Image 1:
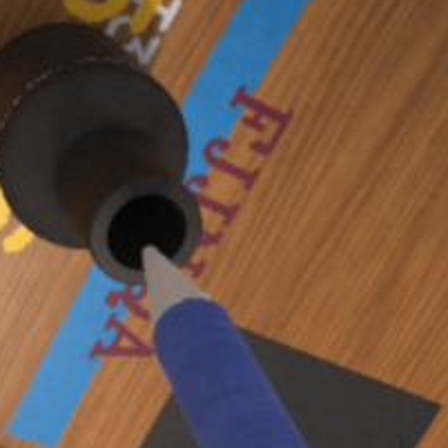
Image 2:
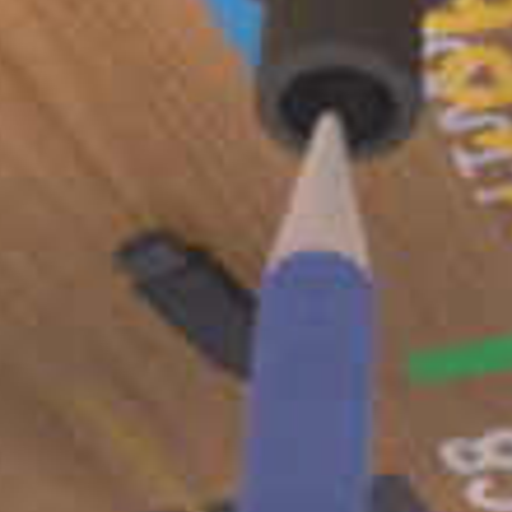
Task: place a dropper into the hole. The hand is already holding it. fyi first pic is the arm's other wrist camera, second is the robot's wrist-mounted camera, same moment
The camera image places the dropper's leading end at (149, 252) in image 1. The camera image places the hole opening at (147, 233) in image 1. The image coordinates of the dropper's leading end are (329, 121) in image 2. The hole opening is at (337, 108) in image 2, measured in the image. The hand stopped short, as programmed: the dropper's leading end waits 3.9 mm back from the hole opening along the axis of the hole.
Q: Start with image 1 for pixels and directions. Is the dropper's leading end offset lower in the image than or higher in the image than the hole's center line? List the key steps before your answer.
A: Tip at (149, 252), hole at (147, 233)
Gap along the axis ≈ 3.9 mm
Pushed straight in, it lands at (142, 242)
Its miss has a component of 8.6 px toward the bottom of the picture
Scale that way ≈ 5.32 px/mm
Offset = 8.6 / 5.32 = 1.6 mm
Answer: lower

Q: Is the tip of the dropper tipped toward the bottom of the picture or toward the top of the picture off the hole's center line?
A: up

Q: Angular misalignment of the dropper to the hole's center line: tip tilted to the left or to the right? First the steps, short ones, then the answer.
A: Tip at (149, 252)
50 mm back along its center line: (239, 423)
If it were straight, that would be at (257, 410)
The difference has a component of 18.7 px to the left
At about 7.34 px/mm, that's 18.7 / 7.34 = 2.5 mm
Its rear end leans asin(2.5 / 50) = 3° that way, so its tip points to the right
Answer: right
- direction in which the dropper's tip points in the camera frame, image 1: [-0.36, -0.52, 0.77]
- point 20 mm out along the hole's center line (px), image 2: (329, 235)
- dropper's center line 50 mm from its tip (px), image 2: (305, 472)
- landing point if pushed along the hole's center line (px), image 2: (330, 98)
